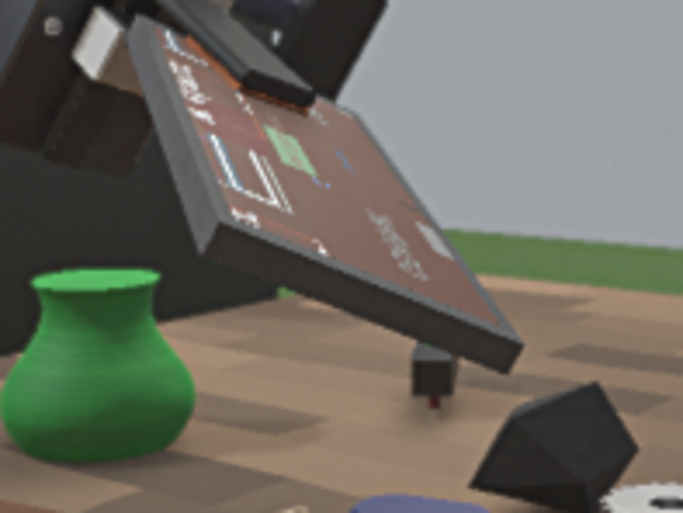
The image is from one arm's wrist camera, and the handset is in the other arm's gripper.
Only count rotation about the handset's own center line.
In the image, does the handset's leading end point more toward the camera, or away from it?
Toward
